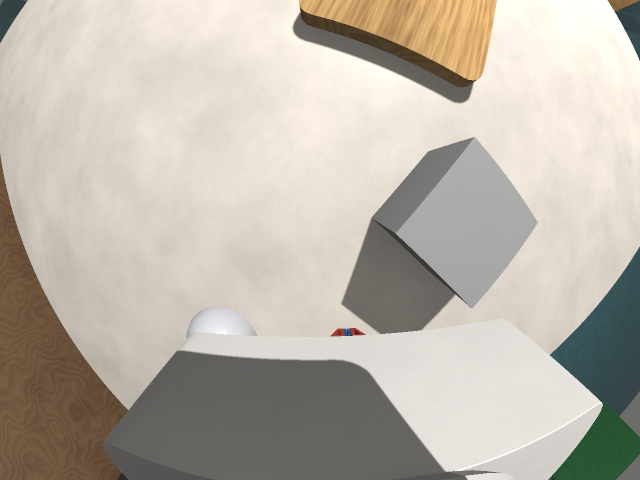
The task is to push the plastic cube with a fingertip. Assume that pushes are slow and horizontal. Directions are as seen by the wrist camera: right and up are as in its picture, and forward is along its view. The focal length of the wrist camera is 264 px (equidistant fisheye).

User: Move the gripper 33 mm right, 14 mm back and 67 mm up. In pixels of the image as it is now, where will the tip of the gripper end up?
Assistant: (418, 203)

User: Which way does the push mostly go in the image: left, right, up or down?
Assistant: up

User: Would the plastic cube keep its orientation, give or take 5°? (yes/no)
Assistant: no

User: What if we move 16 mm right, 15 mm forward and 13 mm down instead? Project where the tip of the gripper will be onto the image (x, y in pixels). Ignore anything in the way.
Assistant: (370, 343)

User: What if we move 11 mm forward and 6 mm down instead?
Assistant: (344, 335)

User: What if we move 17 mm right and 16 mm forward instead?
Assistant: (372, 323)

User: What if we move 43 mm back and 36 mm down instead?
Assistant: (352, 439)
